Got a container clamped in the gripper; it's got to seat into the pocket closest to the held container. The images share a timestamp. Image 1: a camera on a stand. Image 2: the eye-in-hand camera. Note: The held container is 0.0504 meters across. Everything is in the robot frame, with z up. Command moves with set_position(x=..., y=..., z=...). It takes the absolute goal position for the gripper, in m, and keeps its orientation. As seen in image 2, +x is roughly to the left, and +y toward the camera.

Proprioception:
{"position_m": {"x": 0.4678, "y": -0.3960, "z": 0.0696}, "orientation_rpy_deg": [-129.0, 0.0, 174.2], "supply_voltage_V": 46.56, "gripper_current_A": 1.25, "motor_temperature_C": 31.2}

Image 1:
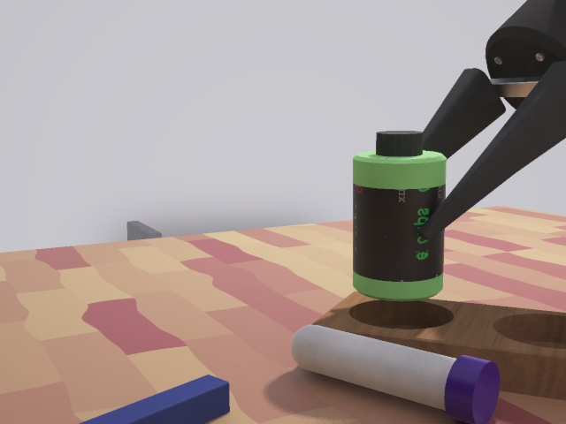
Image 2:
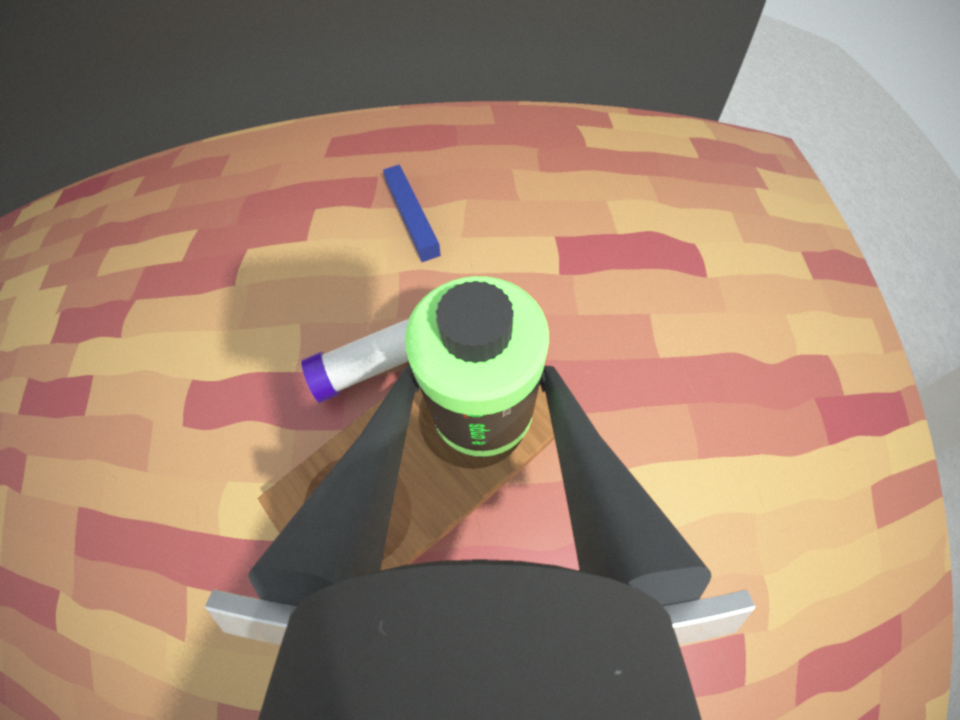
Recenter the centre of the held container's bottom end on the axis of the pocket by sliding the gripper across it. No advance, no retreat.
set_position(x=0.4728, y=-0.3974, z=0.0696)
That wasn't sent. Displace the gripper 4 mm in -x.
set_position(x=0.4638, y=-0.3960, z=0.0696)
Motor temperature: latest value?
31.2 C
